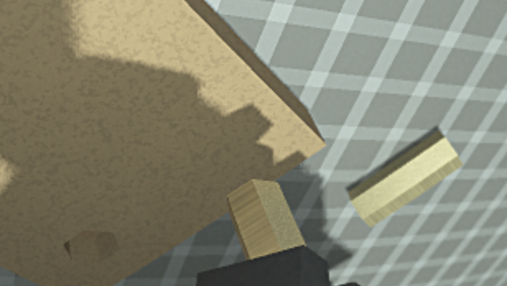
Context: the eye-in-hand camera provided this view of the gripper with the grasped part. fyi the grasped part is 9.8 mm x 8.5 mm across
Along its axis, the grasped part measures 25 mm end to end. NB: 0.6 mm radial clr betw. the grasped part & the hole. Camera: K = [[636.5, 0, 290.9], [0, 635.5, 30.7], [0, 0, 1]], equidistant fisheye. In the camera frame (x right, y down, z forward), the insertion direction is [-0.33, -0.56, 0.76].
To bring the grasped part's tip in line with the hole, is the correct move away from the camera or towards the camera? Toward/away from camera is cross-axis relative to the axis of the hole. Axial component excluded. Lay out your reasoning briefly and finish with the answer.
Tip at (253, 198), hole at (92, 247)
Gap along the axis ≈ 9.4 mm
Pushed straight in, it lands at (237, 157)
Its miss has a component of 53.7 px towards the camera
Scale that way ≈ 3.51 px/mm
Offset = 53.7 / 3.51 = 15.3 mm
Answer: away

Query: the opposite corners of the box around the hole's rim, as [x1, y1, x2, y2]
[64, 230, 119, 262]

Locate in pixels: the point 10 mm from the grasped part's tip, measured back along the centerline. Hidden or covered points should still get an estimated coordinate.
(272, 246)

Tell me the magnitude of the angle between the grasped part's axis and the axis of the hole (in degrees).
0°
